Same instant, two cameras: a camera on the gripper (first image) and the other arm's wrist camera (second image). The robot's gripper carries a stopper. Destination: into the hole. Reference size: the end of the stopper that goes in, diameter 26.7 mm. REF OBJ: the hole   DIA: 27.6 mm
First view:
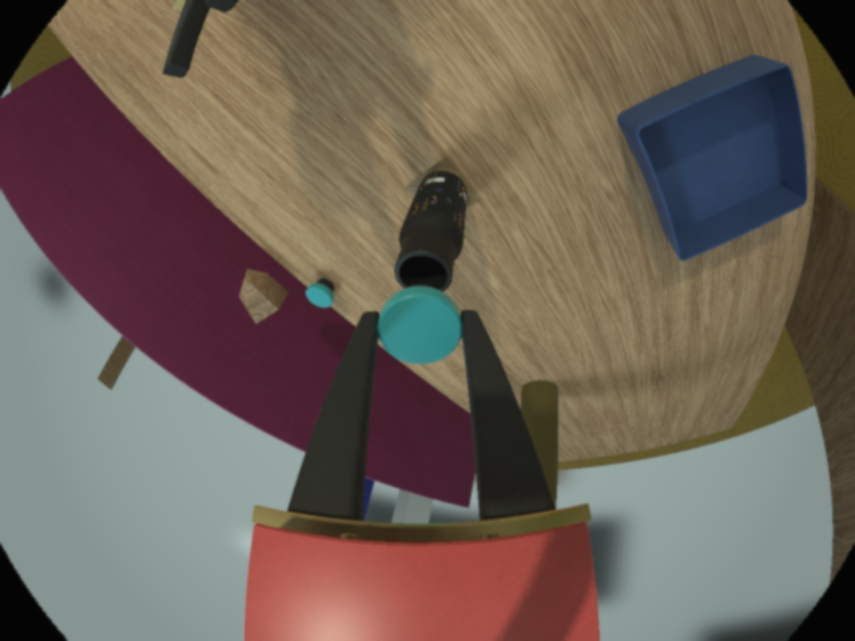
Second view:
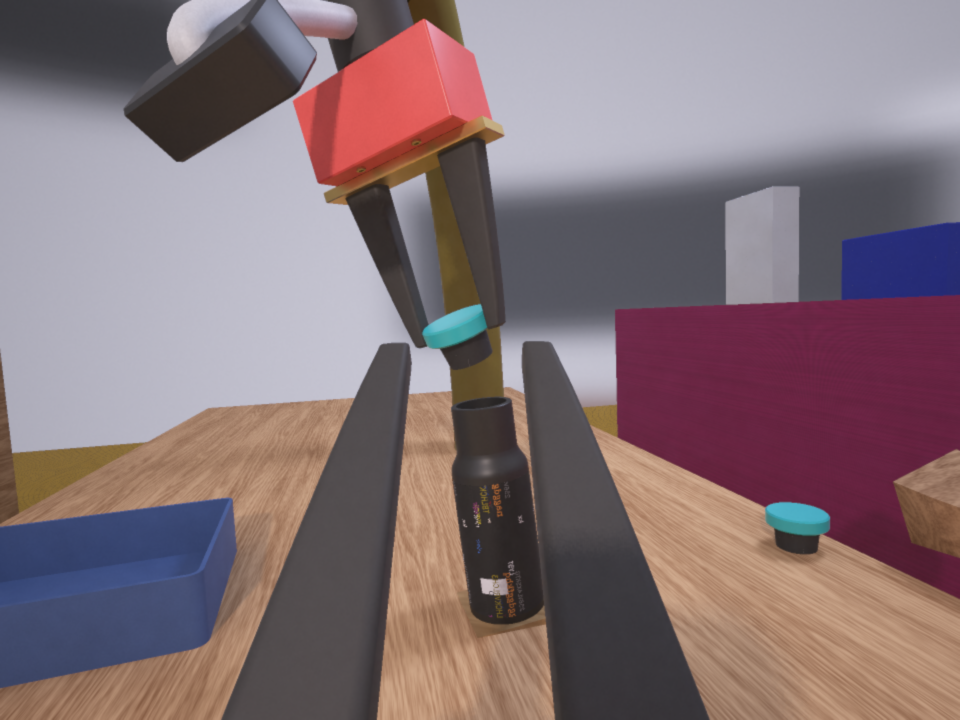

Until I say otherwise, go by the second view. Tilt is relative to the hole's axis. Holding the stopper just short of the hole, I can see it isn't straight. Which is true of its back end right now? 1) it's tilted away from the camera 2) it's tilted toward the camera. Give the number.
2

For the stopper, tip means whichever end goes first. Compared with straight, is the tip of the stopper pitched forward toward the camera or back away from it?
The tip is pitched back away from the camera.

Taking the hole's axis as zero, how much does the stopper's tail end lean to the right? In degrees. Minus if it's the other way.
-15

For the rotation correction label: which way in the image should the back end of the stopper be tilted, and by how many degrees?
Right, 15°

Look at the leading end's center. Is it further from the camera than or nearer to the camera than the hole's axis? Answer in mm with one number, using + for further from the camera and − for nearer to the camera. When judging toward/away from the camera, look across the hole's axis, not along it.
1
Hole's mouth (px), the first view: [422, 275]
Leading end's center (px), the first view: [420, 305]
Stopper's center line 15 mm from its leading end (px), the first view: [420, 321]
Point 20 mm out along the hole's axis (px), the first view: [417, 299]
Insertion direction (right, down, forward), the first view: [0.13, -0.74, 0.66]
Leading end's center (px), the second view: [471, 359]
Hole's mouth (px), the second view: [481, 403]
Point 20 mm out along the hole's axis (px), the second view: [476, 366]
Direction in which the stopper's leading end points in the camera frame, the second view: [0.37, 0.89, 0.28]
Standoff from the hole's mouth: 24 mm
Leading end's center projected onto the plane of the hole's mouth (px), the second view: [477, 403]
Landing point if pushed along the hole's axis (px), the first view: [426, 275]
